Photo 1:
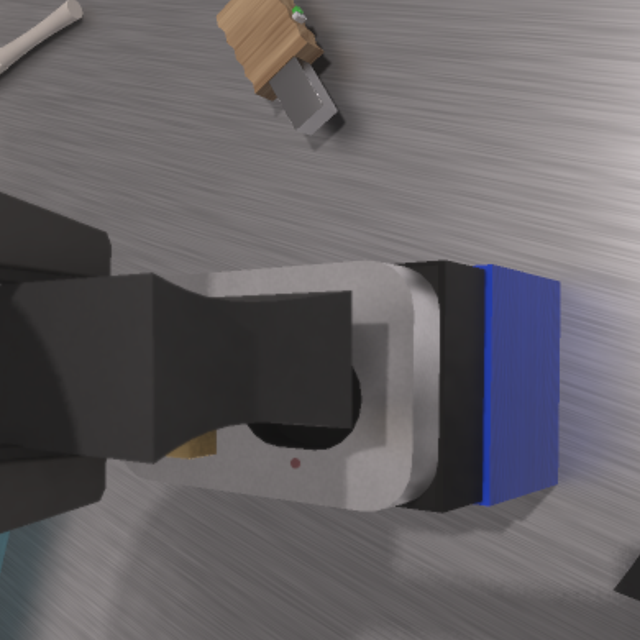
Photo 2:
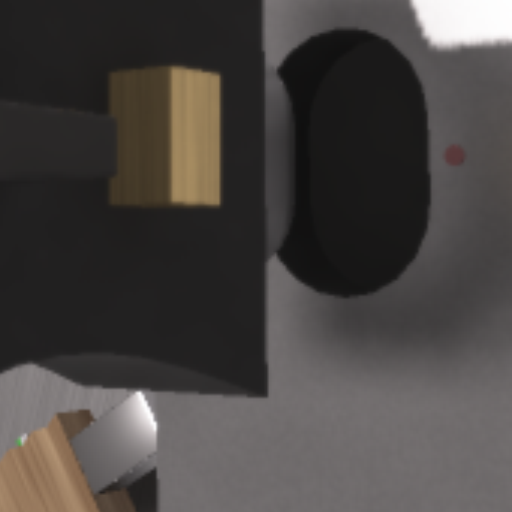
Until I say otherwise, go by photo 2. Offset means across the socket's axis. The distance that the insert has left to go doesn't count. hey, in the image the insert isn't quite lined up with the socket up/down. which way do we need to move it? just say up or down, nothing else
up
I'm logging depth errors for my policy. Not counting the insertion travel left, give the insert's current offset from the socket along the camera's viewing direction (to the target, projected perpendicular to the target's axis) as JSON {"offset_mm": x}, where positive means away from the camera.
{"offset_mm": 7}
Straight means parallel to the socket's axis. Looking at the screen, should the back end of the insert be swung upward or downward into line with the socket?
downward
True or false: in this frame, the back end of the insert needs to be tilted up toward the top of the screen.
False
